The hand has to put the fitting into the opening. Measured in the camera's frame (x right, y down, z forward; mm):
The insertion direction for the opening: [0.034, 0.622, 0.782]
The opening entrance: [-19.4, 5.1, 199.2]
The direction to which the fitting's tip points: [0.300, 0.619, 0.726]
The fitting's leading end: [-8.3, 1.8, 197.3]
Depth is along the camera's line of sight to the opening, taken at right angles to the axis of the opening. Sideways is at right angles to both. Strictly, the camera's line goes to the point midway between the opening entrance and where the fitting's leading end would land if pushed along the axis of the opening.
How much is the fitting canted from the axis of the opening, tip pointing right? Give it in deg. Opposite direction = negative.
15

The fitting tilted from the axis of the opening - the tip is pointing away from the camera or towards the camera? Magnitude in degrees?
4° towards

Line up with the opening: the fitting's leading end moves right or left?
Left
